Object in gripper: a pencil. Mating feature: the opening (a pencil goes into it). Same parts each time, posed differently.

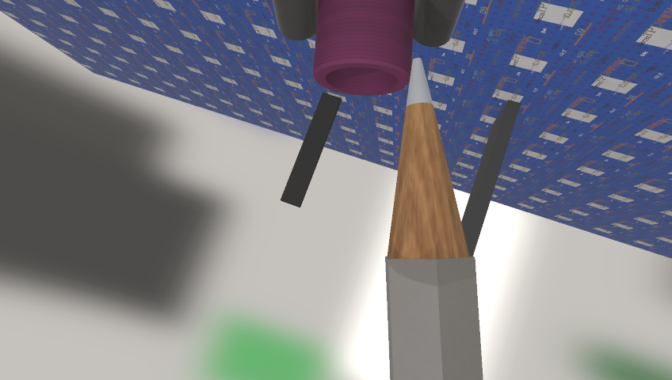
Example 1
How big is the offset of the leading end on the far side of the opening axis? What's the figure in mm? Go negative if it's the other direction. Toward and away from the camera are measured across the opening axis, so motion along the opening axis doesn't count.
-12.5
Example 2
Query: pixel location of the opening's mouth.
(361,81)
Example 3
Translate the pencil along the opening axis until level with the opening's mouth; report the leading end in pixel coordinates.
(417,45)
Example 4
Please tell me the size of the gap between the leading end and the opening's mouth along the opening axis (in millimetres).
1.7

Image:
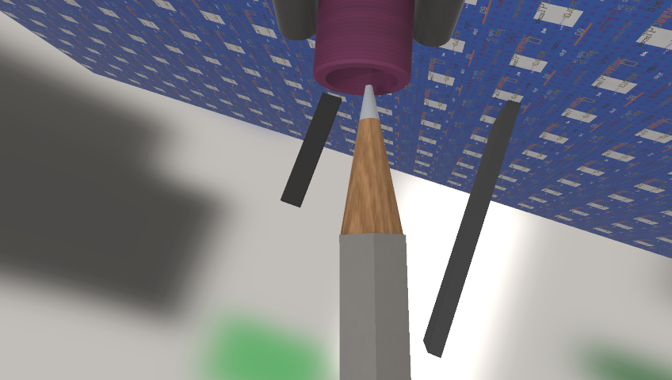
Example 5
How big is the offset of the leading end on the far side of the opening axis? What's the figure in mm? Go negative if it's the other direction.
+1.5
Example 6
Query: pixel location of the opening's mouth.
(361,81)
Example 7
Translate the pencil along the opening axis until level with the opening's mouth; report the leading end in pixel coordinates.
(368,84)
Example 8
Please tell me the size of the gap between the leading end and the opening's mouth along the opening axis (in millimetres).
0.2

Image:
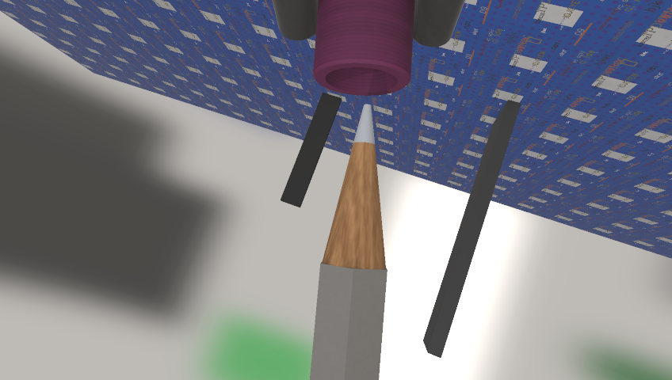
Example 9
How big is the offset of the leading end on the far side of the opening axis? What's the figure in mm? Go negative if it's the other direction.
-1.6
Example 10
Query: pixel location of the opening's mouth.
(361,81)
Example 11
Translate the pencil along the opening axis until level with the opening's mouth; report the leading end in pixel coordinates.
(369,77)
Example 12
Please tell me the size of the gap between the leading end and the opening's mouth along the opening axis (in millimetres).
4.1
